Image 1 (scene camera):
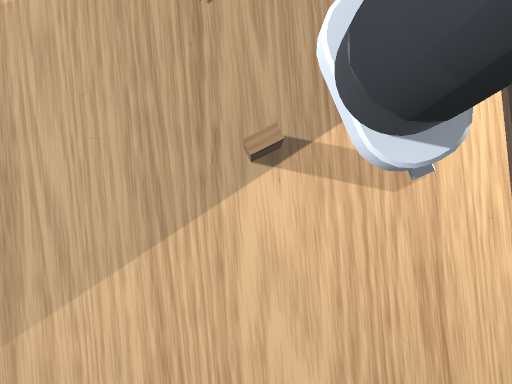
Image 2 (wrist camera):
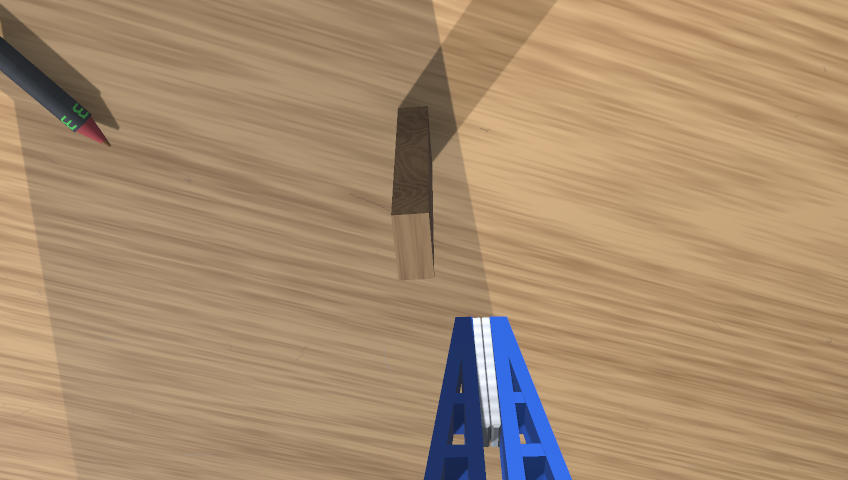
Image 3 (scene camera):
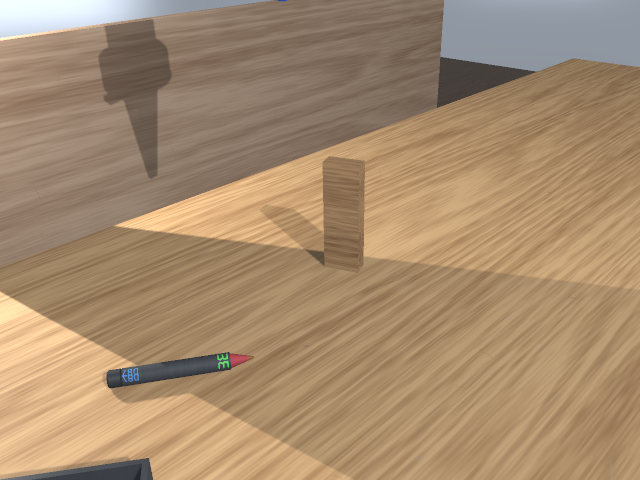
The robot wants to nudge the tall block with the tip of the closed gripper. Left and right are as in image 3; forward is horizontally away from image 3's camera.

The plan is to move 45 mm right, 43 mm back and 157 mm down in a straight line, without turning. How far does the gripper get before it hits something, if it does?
About 117 mm
